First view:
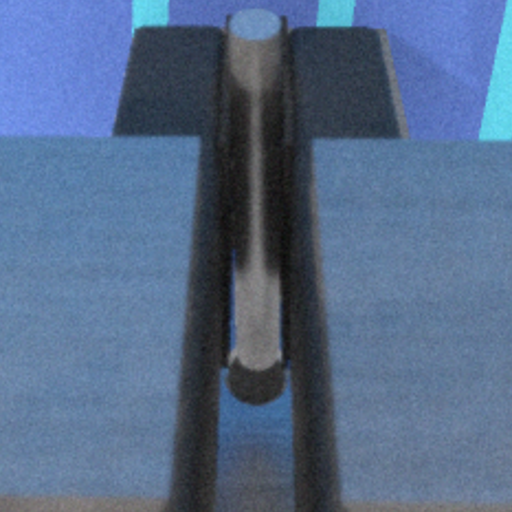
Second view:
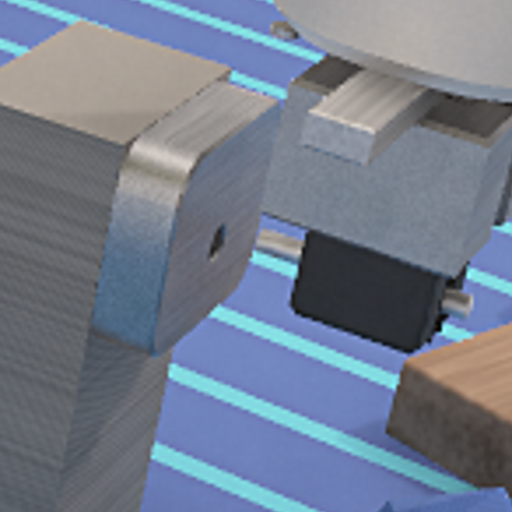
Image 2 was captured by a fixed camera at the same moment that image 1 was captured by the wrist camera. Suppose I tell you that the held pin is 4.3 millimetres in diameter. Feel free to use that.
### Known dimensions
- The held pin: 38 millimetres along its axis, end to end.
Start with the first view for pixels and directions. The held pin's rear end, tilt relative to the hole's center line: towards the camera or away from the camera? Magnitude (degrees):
Towards, 1°
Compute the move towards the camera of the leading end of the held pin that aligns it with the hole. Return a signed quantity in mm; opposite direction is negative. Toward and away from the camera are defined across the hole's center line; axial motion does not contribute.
-3.2
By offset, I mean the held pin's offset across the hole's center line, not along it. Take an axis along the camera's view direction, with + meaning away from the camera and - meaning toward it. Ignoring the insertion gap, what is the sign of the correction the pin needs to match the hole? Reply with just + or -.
+
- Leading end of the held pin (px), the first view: (257, 348)
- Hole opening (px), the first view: (256, 372)
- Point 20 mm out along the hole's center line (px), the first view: (256, 226)
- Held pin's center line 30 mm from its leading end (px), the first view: (255, 104)
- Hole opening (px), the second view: (217, 243)
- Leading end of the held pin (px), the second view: (260, 240)
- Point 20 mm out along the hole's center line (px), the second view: (322, 278)
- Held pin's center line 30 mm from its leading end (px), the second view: (422, 293)
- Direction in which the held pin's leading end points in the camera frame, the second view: [-0.88, -0.34, 0.34]
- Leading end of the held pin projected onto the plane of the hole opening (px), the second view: (220, 226)
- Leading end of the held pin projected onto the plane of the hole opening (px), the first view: (257, 403)
